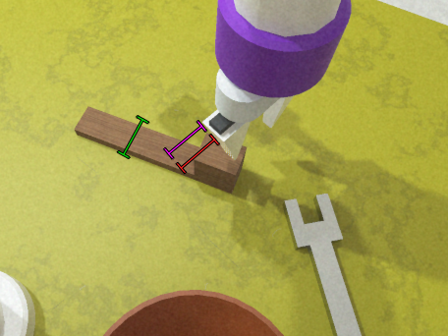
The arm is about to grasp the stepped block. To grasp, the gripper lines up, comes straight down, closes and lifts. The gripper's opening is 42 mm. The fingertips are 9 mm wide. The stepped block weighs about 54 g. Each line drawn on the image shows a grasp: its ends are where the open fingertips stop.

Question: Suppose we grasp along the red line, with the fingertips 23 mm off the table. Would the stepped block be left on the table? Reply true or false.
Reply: true
